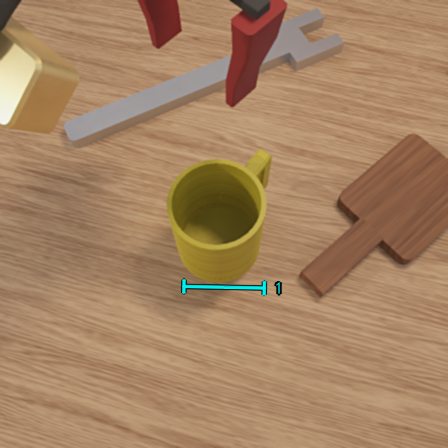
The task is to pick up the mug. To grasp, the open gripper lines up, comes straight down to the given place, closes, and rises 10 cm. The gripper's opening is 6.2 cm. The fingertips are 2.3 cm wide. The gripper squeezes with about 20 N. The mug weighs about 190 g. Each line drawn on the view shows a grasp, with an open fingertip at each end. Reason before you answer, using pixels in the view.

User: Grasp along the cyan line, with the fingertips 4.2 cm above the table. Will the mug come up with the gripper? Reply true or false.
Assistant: Open fingertips: (183, 286) and (264, 288)
Way in: clear.
Between the pads: nothing. They close 0.4 cm to the side of it.
Answer: false
